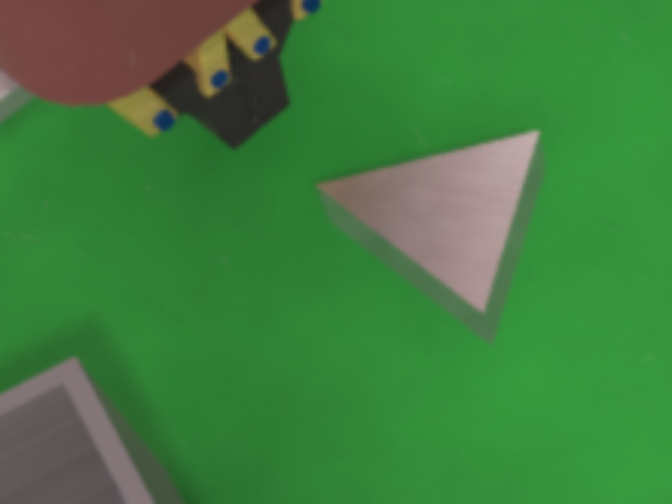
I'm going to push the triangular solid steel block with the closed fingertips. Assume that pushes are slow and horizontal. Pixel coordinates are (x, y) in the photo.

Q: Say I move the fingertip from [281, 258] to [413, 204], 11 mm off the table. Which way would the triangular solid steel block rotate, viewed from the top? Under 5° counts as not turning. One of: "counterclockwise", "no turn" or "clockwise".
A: clockwise
